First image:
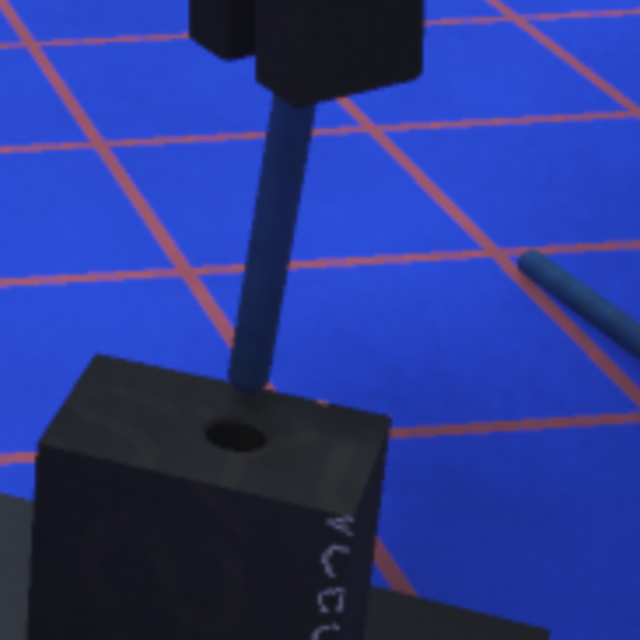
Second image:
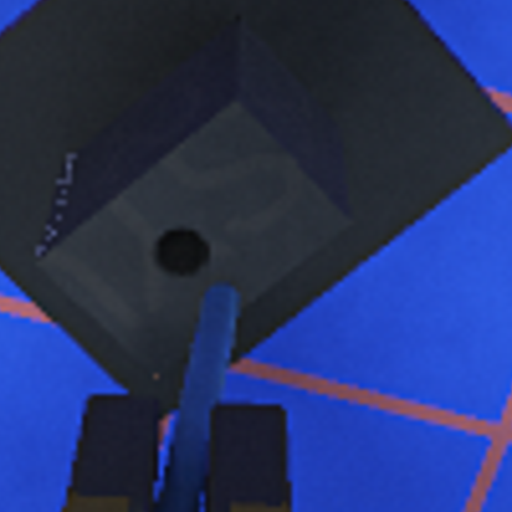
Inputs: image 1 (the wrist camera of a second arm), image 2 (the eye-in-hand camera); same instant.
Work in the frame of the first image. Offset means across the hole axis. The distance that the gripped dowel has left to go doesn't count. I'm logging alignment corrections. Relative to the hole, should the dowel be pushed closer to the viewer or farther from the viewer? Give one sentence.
It should be pushed closer to the viewer.
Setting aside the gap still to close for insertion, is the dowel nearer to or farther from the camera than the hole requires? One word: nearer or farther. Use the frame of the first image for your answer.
farther
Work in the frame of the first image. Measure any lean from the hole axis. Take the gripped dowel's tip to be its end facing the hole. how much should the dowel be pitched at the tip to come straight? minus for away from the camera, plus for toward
+3°
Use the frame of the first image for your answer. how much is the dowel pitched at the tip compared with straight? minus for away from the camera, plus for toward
-3°
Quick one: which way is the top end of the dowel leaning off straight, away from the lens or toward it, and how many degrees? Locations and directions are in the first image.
Toward the lens, 3°
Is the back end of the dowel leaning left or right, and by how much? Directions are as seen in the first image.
Right, 3°
